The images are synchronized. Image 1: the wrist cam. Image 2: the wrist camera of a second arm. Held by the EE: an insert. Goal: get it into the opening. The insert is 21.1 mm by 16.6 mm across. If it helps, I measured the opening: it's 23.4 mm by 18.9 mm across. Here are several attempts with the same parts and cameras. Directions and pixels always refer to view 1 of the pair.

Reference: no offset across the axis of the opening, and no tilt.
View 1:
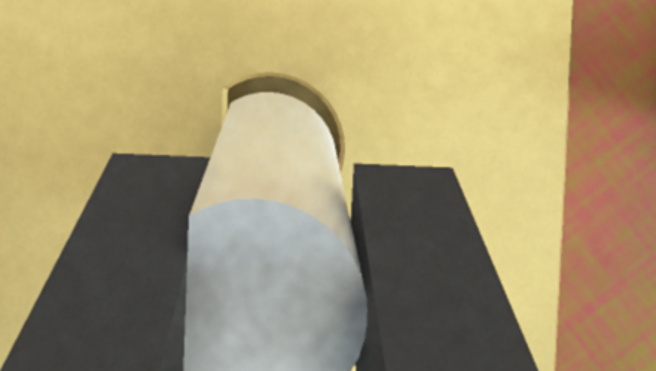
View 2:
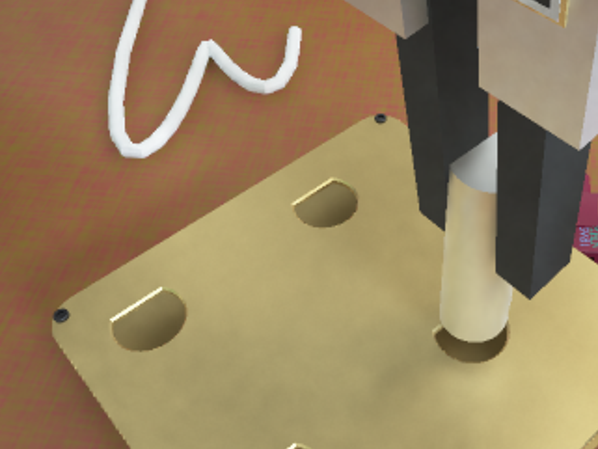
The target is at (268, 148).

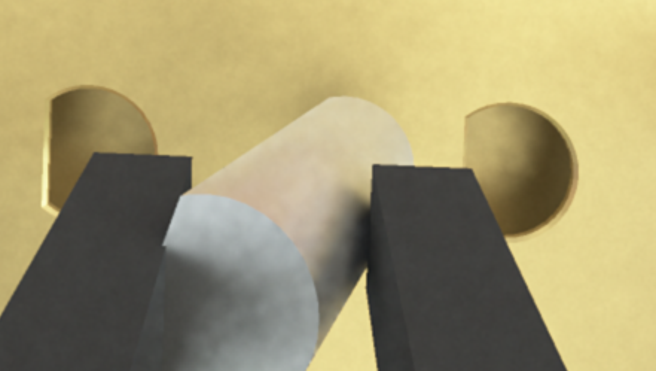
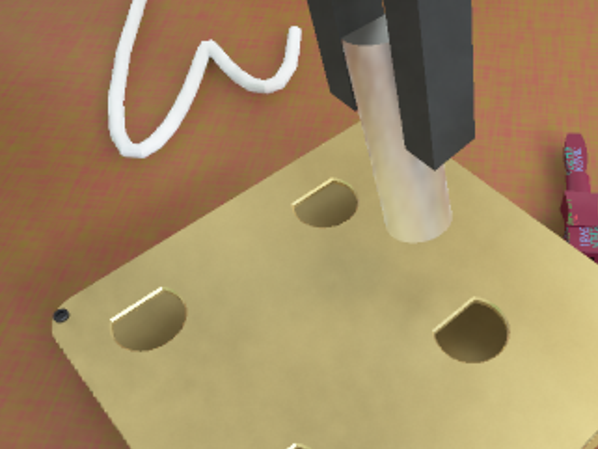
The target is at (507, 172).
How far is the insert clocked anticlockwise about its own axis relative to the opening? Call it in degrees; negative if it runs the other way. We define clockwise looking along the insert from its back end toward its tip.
-19
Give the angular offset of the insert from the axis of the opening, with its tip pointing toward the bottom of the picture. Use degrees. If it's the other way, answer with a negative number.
0
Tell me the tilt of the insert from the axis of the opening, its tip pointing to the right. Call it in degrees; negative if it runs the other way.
+14
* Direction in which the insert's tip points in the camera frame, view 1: [0.26, -0.04, 0.96]
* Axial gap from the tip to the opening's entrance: 23.3 mm

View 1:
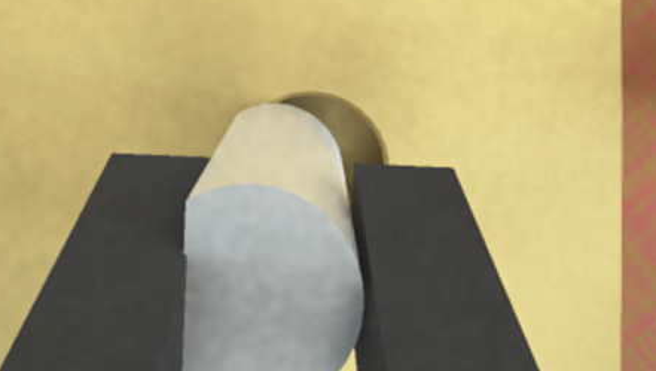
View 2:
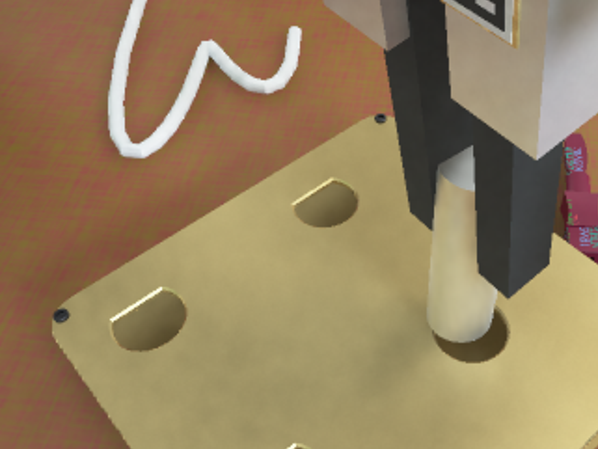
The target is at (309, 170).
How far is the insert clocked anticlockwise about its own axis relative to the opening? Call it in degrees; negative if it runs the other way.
-3
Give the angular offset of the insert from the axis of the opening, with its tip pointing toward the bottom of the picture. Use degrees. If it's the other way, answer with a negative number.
+3
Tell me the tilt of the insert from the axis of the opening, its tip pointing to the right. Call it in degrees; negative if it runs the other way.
+1
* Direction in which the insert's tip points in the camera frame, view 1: [0.04, 0.00, 1.00]
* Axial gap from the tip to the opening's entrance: 1.6 mm

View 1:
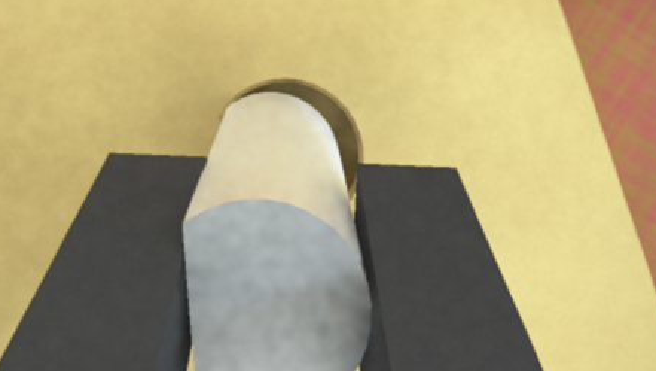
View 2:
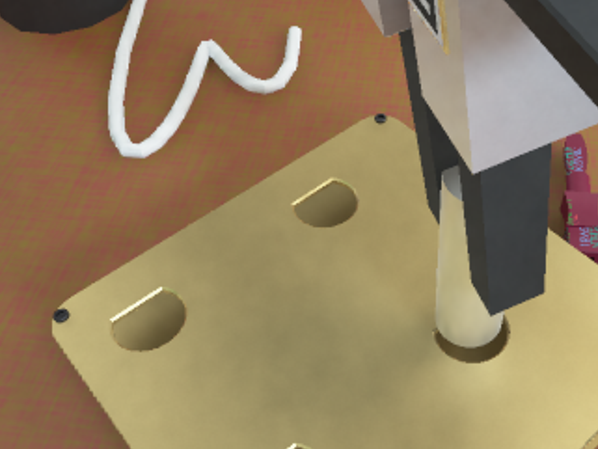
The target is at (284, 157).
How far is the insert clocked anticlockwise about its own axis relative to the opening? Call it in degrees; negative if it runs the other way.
-14
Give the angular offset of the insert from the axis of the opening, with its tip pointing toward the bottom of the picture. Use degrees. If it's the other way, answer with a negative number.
-1
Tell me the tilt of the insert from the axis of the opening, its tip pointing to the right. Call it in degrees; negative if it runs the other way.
0
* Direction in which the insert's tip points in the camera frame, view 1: [0.02, -0.05, 1.00]
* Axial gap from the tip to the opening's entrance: 3.0 mm

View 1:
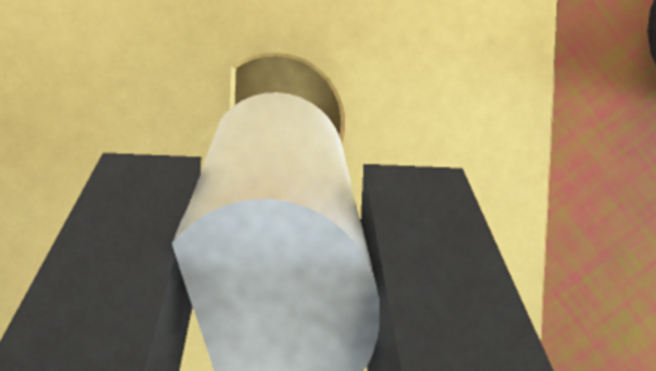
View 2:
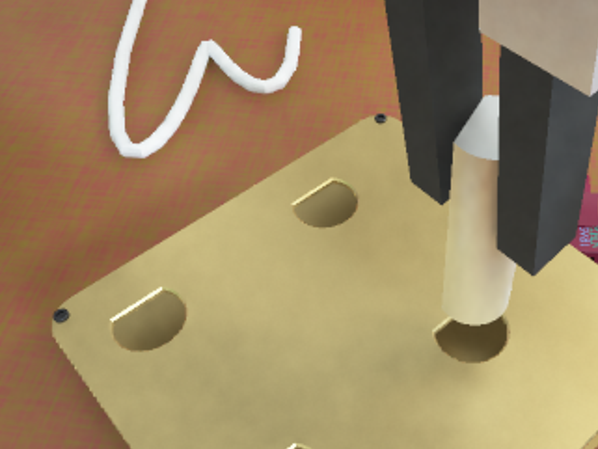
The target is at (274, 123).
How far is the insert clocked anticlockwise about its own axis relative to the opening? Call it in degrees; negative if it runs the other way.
+20
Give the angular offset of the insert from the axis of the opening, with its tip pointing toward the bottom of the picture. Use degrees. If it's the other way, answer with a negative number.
0
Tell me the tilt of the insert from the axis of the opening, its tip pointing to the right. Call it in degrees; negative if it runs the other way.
0
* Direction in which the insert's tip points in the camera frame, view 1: [0.02, -0.05, 1.00]
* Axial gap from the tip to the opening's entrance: 21.8 mm
